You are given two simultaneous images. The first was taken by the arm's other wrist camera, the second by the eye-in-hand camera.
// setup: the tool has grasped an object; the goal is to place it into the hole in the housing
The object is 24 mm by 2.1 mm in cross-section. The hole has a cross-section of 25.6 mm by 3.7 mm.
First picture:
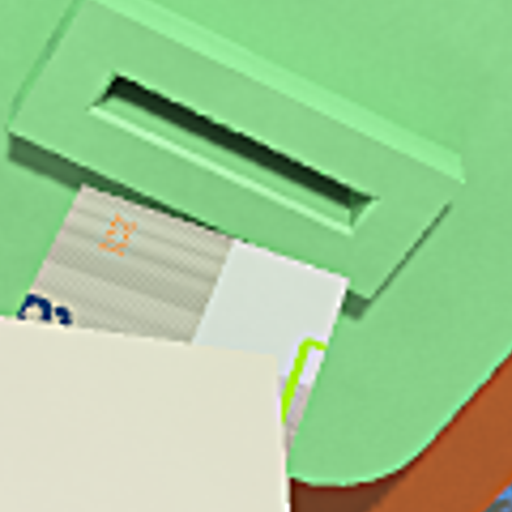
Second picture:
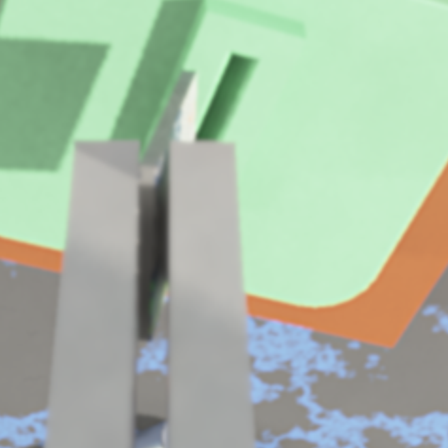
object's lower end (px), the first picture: (213, 238)
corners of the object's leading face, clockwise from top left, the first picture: (83, 183), (350, 277), (344, 293), (79, 200)
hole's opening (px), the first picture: (236, 156)
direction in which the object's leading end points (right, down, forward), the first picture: [0.31, -0.70, 0.64]
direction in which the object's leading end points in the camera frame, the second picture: [0.17, -0.39, 0.90]

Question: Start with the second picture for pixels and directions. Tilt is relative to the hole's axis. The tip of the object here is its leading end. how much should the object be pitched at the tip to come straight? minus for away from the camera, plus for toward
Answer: +15°

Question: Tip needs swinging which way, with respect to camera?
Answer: Toward the camera.
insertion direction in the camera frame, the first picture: [0.05, -0.63, 0.78]

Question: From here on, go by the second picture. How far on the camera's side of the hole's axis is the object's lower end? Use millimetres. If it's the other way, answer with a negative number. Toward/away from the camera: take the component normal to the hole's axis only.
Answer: 1.4

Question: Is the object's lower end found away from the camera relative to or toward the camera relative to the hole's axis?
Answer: toward
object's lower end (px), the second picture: (186, 147)
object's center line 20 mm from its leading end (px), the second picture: (162, 211)

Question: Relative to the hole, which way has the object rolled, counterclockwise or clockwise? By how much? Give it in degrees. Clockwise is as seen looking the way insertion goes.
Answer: 18° counterclockwise

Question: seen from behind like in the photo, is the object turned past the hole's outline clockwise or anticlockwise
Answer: anticlockwise
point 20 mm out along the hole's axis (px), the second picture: (219, 215)
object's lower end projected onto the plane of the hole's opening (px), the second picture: (185, 119)
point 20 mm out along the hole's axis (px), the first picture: (235, 302)

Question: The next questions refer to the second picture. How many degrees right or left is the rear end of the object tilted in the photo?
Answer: 10° left.
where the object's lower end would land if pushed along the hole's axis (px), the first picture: (214, 192)
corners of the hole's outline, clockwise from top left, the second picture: (231, 54), (255, 60), (196, 189), (173, 184)
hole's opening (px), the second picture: (212, 125)
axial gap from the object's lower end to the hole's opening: 6.7 mm

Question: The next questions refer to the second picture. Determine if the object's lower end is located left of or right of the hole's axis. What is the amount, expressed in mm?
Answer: 4.0 mm left

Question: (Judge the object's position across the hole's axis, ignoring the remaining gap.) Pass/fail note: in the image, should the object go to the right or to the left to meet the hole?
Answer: To the right

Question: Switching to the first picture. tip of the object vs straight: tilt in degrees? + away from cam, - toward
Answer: -8°

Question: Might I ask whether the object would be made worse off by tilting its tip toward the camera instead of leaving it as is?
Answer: Yes
